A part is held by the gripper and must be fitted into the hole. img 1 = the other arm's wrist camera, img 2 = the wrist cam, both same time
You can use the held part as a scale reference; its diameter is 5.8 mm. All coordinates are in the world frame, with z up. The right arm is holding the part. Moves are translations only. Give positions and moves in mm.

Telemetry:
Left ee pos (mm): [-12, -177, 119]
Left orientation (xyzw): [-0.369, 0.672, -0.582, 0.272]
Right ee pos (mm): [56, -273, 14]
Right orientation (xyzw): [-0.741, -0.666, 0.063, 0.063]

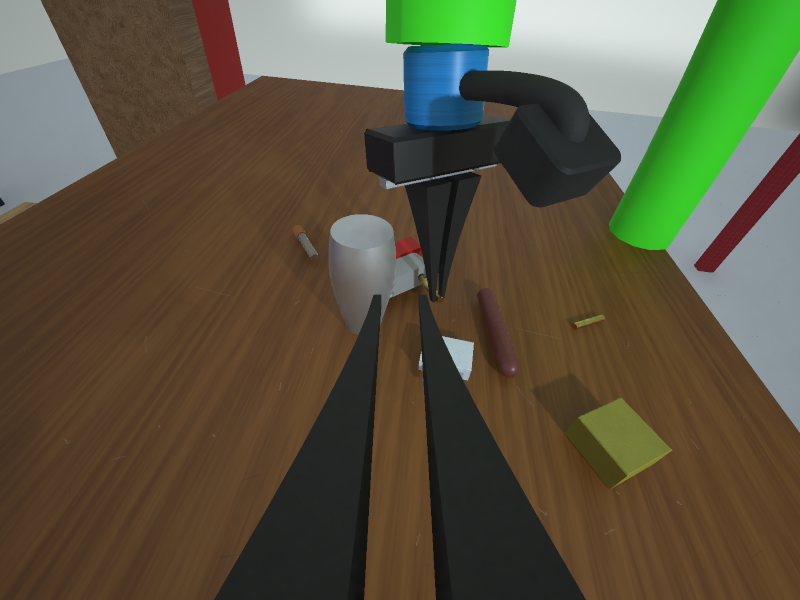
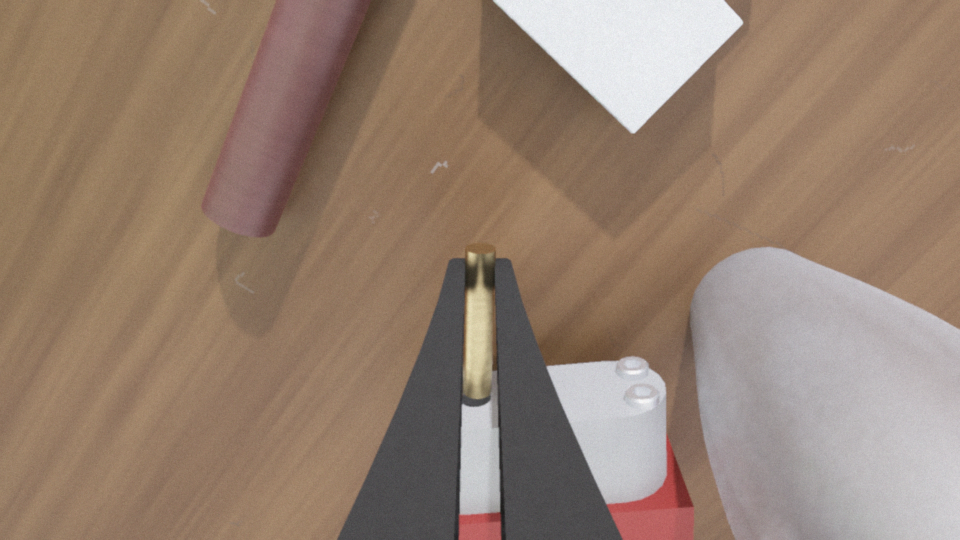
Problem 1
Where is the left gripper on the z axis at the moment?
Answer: 119
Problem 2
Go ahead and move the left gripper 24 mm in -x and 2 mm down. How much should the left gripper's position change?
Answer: [-24, 0, -2]
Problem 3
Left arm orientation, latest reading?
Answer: [-0.369, 0.672, -0.582, 0.272]
